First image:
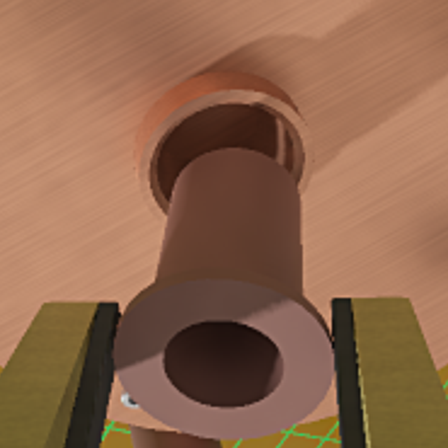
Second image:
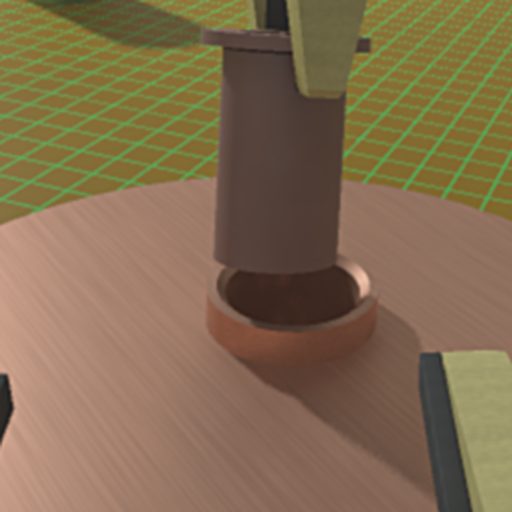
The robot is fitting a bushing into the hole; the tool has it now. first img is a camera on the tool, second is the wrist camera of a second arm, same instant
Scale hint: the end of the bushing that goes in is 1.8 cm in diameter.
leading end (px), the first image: (236, 204)
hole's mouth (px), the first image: (228, 169)
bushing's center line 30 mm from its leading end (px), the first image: (224, 349)
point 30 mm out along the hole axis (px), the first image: (283, 309)
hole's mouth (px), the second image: (293, 282)
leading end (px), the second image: (275, 257)
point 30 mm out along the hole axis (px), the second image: (302, 94)
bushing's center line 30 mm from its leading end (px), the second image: (286, 52)
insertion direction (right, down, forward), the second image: [-0.08, 0.94, 0.33]
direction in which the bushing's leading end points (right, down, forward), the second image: [-0.06, 1.00, 0.07]
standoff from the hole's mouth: 4.6 mm
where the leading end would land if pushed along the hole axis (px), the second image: (274, 284)
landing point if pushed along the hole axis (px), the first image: (229, 186)
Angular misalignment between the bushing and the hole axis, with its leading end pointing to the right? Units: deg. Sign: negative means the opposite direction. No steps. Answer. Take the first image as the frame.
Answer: 13.9
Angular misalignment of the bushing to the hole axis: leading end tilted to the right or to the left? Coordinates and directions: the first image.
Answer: right
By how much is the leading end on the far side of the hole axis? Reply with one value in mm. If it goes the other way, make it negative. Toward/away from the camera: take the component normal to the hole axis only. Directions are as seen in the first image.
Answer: 2.8
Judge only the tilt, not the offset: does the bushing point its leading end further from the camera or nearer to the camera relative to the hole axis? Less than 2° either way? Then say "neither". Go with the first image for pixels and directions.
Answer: further
